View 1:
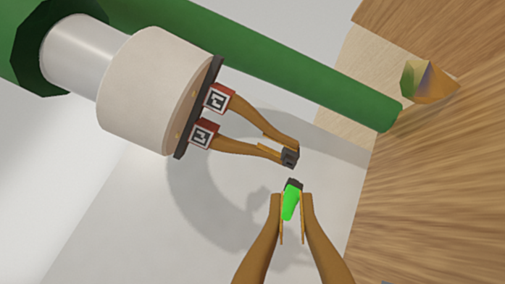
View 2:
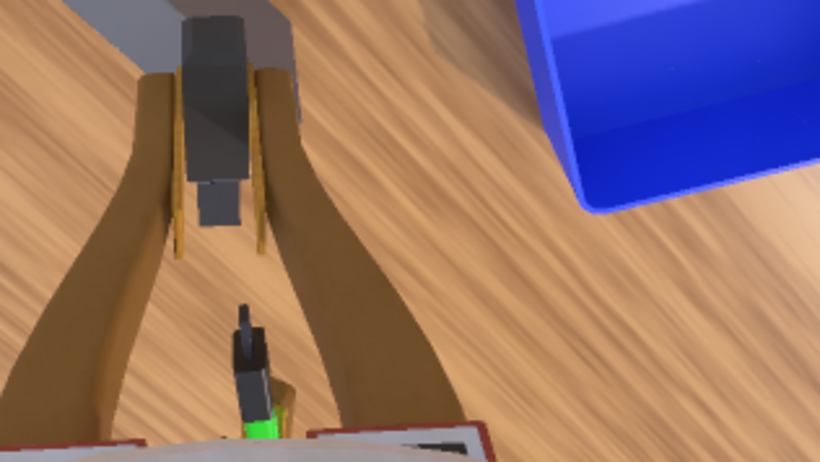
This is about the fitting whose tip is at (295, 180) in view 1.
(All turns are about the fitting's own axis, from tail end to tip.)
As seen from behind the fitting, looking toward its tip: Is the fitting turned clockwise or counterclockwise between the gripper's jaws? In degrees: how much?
27° clockwise
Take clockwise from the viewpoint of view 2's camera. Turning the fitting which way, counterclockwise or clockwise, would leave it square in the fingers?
clockwise
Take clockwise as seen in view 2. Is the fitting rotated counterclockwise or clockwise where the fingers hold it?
counterclockwise
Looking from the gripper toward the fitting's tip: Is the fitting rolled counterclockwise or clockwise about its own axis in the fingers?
clockwise
